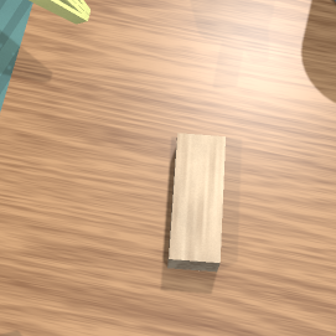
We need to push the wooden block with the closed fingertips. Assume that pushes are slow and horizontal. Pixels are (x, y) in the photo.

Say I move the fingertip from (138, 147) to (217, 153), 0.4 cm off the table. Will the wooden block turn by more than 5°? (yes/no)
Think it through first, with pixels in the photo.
In the photo, it goes mostly right.
The center of mass is at (197, 201).
The push's line passes above the center of mass.
Pushing right, above the center of mass, turns it clockwise.
Answer: yes
